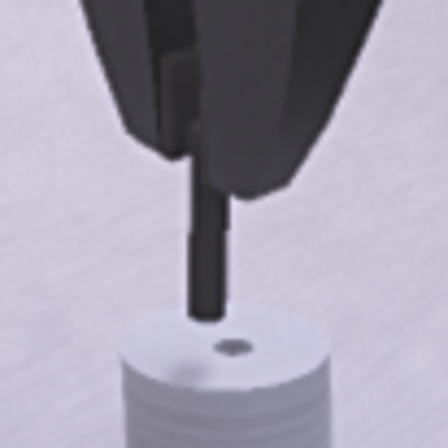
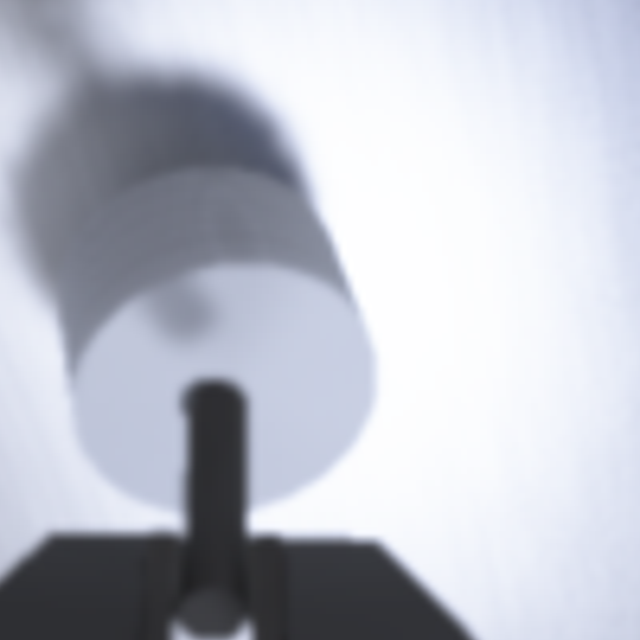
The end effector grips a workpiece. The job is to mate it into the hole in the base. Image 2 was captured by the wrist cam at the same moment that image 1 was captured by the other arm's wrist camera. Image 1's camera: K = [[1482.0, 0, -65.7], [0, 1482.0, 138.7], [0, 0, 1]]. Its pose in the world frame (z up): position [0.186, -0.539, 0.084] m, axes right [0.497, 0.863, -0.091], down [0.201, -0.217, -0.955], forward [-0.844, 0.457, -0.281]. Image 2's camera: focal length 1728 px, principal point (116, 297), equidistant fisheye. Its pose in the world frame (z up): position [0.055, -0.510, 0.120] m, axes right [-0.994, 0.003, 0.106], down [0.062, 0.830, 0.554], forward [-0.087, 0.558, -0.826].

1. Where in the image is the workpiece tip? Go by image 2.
(218, 403)
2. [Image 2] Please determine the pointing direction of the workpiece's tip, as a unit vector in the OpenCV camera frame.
[0.06, -0.50, 0.86]
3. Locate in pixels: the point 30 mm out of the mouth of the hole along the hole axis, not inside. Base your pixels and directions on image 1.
(226, 149)
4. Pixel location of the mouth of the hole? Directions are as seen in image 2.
(208, 400)
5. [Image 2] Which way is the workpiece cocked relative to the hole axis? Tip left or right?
Right
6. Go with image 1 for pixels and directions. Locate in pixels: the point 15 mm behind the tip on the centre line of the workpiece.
(208, 221)
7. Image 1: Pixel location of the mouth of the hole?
(233, 347)
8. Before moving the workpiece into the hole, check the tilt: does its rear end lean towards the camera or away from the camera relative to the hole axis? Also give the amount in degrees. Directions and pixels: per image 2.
Towards, 5.8°
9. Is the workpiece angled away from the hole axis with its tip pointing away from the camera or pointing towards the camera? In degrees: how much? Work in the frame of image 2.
Away, 5.8°
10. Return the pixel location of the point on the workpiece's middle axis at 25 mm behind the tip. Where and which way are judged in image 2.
(214, 578)
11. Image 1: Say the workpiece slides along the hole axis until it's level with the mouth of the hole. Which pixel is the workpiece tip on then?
(208, 357)
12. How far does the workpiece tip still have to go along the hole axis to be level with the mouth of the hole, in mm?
7 mm
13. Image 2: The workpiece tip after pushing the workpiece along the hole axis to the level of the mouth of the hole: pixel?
(206, 359)
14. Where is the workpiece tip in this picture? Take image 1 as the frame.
(206, 313)
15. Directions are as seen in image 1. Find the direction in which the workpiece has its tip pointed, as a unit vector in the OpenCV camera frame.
[0.06, 0.89, 0.45]
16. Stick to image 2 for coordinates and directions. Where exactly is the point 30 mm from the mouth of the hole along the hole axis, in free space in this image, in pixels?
(262, 619)
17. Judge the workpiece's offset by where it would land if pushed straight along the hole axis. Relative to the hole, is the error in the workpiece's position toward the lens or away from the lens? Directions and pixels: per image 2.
Toward the lens
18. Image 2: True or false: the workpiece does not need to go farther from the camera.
False
